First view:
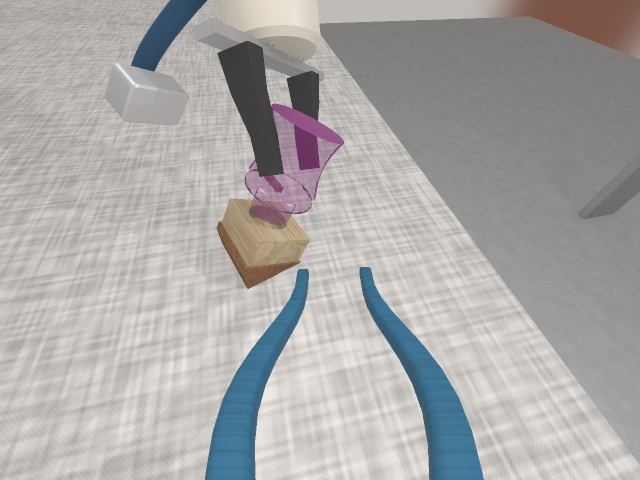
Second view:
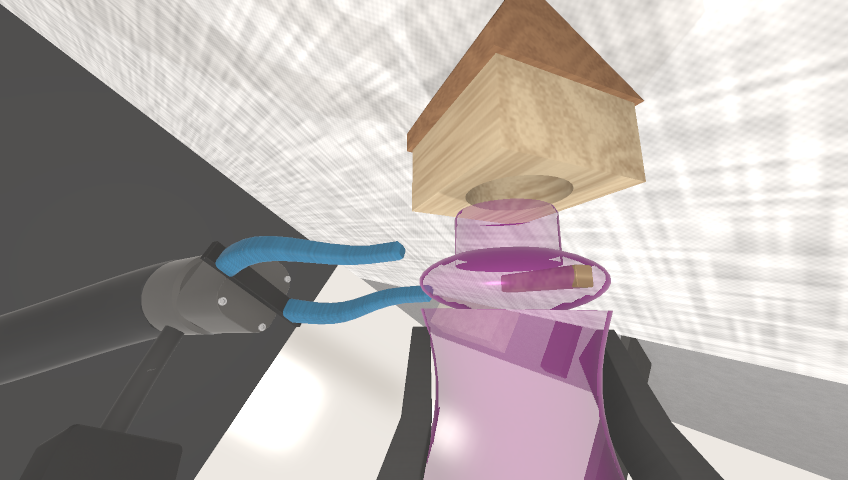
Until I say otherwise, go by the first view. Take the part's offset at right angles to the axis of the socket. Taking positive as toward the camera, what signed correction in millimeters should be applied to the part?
-4.0 mm

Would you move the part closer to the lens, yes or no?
No
